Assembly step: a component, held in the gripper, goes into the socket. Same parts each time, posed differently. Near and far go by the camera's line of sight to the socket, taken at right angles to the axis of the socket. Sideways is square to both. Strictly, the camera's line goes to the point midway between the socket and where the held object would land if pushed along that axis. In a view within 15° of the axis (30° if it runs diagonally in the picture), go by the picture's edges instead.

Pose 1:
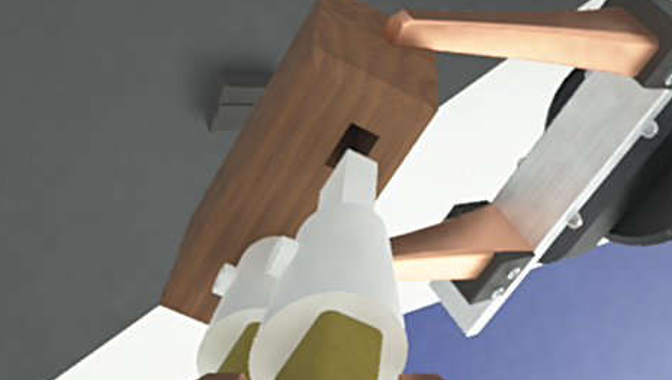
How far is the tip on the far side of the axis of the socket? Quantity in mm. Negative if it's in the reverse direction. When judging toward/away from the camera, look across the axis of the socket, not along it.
0
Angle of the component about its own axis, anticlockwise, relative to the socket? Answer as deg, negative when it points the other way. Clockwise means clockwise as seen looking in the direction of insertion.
0
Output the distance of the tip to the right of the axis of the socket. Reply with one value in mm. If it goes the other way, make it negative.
0
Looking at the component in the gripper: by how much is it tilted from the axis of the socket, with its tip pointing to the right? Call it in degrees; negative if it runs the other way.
0
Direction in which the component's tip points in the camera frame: [-0.01, -0.47, 0.88]

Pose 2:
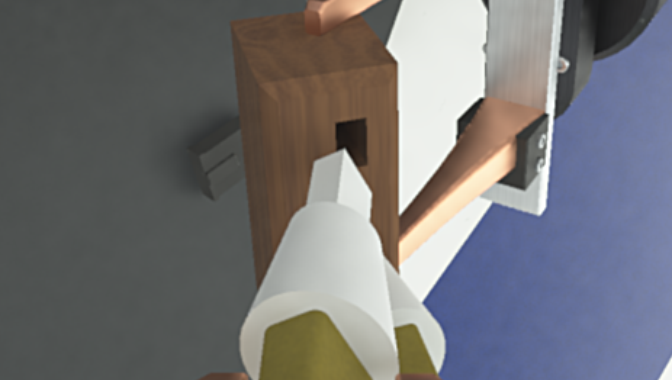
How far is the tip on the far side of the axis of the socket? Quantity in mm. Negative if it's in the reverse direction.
-2
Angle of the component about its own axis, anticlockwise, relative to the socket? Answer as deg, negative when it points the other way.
26
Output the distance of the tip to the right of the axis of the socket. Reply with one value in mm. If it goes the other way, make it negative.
-3
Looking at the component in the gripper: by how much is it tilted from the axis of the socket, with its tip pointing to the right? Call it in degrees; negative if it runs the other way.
18
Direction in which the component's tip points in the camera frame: [-0.01, -0.47, 0.88]

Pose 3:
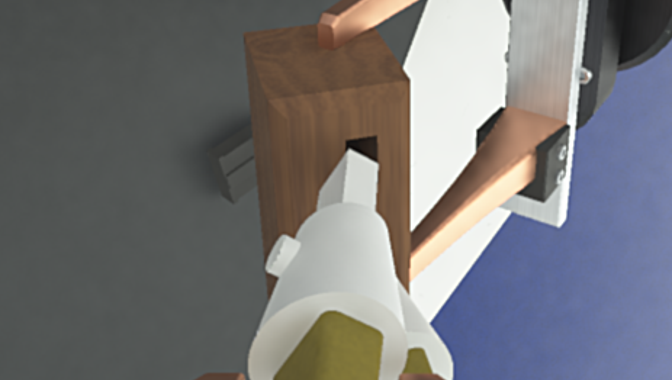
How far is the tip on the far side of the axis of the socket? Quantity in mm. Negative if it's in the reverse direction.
-3
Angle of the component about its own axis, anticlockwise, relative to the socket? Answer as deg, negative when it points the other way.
-32
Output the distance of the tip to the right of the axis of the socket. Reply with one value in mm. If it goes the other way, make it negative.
-3
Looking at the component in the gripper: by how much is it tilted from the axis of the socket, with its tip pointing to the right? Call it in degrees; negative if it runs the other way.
17
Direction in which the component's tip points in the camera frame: [-0.01, -0.47, 0.88]

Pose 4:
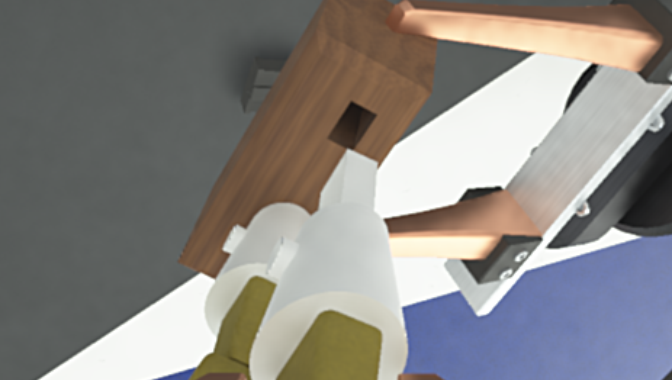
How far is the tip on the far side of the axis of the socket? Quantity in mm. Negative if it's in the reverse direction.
-4
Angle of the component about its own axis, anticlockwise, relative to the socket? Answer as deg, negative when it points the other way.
1
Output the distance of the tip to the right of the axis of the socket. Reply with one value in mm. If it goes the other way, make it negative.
2
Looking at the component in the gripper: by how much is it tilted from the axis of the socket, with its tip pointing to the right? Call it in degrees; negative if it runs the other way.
-4
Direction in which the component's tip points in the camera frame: [-0.01, -0.47, 0.88]

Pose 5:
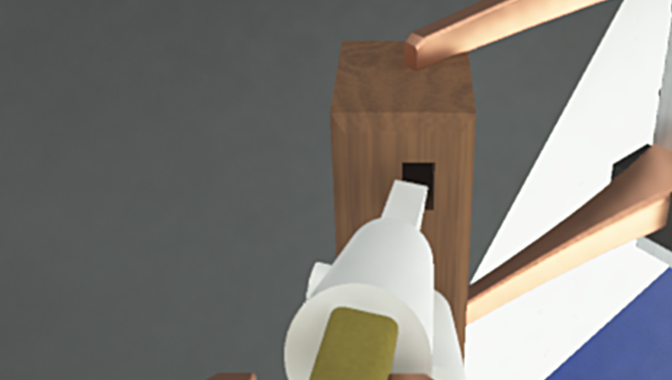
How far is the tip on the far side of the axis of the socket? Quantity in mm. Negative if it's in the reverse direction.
0
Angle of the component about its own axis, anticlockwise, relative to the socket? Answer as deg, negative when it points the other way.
-8
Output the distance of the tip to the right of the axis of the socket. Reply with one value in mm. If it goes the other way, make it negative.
-2
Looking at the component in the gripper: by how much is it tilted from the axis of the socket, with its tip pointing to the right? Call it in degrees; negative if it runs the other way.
8
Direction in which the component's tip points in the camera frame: [0.14, -0.34, 0.93]

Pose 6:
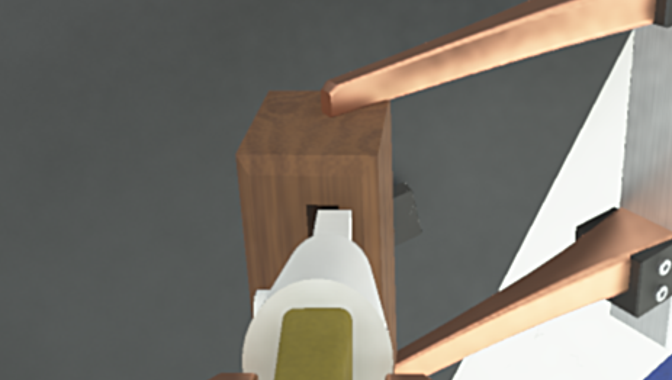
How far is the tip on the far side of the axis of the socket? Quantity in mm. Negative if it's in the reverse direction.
-2
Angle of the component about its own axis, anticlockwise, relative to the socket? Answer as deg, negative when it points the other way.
-1
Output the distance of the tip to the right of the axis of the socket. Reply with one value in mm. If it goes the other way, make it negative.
2
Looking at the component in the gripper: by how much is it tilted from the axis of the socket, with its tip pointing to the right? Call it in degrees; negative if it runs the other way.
-2
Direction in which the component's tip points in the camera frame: [-0.04, -0.22, 0.97]

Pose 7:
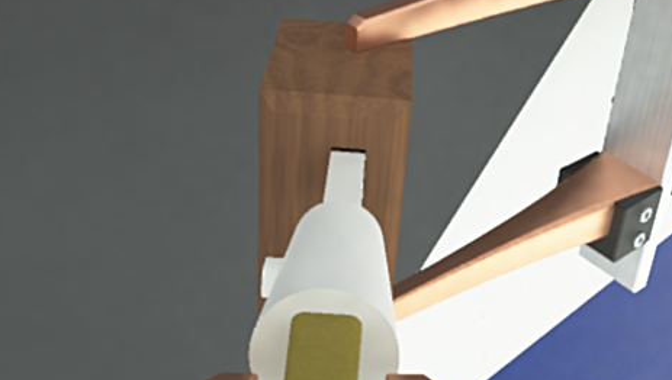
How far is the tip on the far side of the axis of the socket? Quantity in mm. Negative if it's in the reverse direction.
0
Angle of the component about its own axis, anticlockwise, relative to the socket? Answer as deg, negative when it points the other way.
0
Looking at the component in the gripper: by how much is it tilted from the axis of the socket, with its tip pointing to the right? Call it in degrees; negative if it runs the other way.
0
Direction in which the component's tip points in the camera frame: [-0.01, -0.47, 0.88]
